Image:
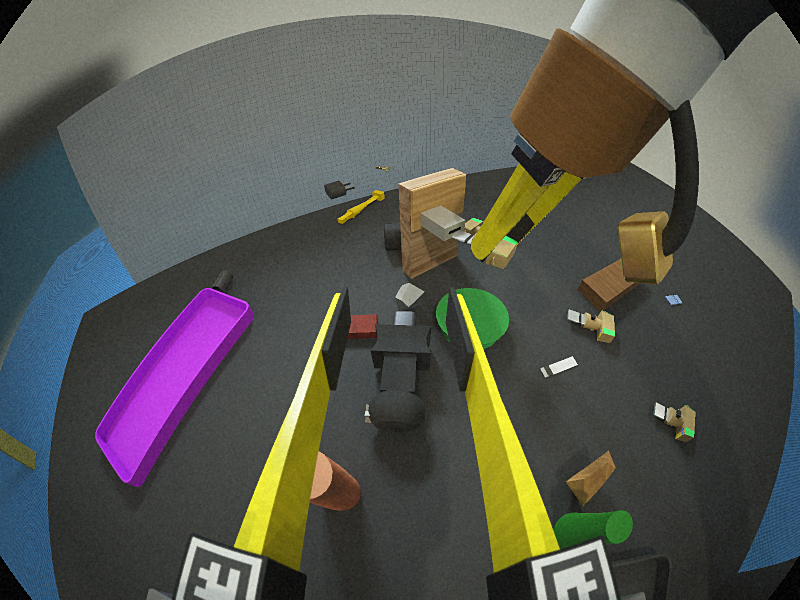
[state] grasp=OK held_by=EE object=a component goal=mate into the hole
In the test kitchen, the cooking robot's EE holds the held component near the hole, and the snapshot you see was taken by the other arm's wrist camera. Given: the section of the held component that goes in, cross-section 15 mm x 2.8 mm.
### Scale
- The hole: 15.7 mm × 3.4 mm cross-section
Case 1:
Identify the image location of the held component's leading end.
(455, 233)
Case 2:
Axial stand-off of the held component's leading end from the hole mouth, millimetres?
2.5 mm
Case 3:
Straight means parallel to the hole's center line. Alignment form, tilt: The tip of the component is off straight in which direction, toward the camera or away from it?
The tip is off straight by 14° toward the camera.
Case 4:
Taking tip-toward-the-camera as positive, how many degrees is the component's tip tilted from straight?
14 degrees
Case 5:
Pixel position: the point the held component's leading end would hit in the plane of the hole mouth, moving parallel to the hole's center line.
(453, 232)
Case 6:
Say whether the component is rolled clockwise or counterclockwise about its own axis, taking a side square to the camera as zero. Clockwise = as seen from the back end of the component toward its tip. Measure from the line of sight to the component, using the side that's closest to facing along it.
Counterclockwise
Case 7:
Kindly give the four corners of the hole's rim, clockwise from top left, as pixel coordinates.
(448, 231), (460, 226), (460, 229), (448, 234)
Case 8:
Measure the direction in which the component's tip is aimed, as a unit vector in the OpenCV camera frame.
[-0.80, -0.40, 0.44]
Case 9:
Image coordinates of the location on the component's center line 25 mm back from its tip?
(479, 242)
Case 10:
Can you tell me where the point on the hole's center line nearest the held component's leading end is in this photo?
(456, 231)
